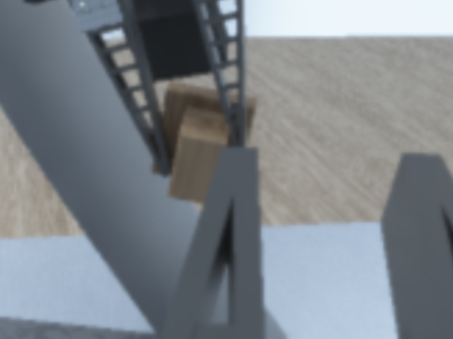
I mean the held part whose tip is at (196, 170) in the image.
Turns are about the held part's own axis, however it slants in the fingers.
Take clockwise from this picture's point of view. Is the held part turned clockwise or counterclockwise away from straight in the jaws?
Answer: Clockwise
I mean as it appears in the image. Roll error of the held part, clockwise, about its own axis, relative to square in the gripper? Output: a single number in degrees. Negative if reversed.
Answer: 27.1
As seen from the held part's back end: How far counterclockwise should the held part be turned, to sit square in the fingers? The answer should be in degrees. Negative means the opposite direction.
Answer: -27.1
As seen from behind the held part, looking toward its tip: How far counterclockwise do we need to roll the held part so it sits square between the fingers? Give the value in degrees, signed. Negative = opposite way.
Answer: -27.1
